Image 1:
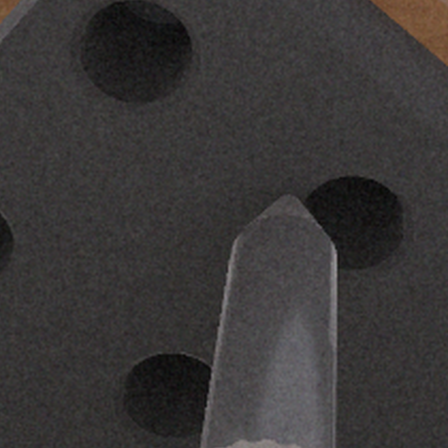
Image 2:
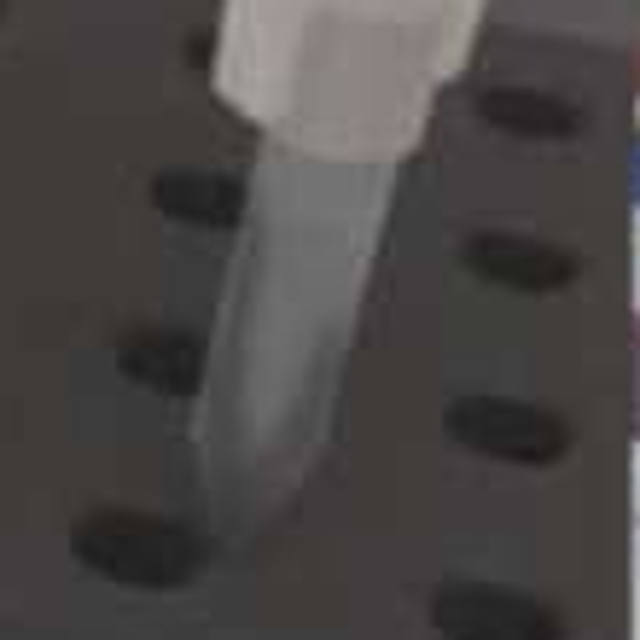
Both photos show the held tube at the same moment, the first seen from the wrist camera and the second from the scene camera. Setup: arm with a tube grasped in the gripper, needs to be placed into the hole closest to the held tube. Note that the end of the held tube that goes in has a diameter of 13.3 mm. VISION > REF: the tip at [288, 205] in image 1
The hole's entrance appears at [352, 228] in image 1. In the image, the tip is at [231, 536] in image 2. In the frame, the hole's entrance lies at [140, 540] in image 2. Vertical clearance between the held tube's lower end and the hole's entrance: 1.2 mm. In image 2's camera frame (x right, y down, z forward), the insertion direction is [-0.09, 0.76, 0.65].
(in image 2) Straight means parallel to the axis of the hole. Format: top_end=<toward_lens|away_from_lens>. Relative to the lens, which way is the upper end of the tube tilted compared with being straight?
top_end=away_from_lens
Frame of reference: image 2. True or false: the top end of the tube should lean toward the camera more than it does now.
True
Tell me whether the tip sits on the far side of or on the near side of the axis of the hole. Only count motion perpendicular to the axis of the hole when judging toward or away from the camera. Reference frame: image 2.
far side
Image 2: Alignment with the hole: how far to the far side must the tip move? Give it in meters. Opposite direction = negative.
-0.0029
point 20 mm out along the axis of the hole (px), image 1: [357, 323]
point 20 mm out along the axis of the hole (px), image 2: [177, 384]
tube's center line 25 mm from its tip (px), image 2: [282, 334]
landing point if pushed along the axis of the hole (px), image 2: [228, 545]
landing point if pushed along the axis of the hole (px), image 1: [288, 200]
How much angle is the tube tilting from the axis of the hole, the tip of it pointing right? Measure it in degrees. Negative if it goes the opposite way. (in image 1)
1
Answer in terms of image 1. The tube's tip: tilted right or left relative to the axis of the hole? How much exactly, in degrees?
1° right
